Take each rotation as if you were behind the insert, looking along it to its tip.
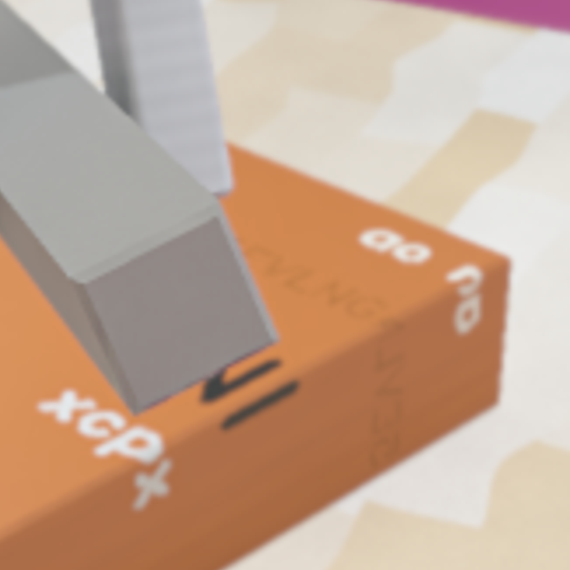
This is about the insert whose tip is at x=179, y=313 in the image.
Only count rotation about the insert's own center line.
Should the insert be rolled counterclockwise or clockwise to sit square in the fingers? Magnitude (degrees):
17° counterclockwise
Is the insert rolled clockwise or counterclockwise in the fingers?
Clockwise
